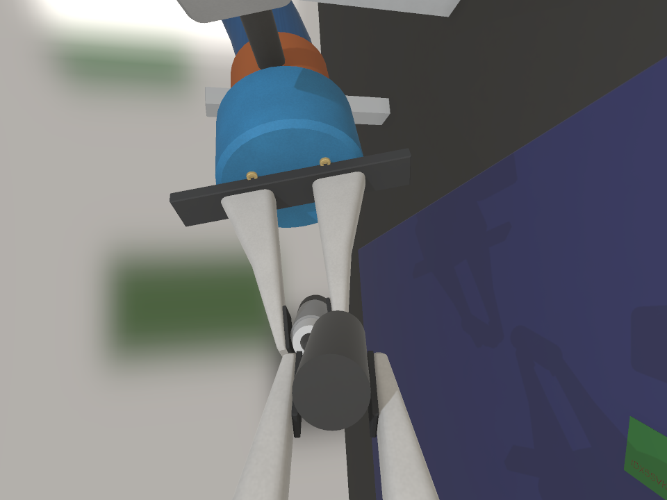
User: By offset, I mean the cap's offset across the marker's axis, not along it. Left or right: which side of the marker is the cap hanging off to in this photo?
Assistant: right

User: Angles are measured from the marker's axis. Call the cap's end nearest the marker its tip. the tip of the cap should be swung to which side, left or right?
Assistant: left

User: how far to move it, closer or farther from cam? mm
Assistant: farther, 10 mm

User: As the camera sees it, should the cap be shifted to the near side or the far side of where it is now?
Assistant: the far side

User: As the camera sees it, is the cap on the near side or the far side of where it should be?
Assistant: the near side
